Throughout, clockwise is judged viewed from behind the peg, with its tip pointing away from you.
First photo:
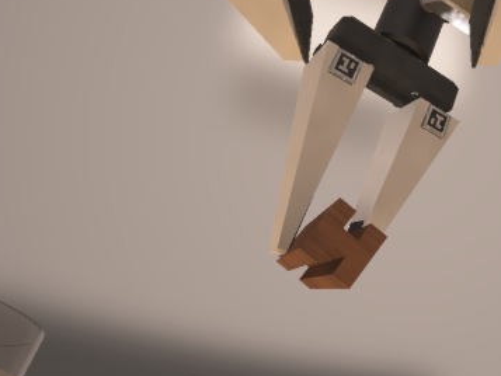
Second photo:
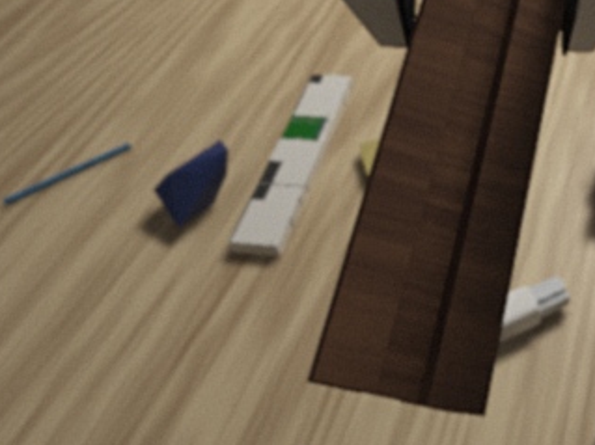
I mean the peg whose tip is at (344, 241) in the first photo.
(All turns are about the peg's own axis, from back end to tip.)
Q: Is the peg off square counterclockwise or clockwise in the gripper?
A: counterclockwise
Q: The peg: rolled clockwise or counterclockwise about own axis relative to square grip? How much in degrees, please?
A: counterclockwise, 16 degrees
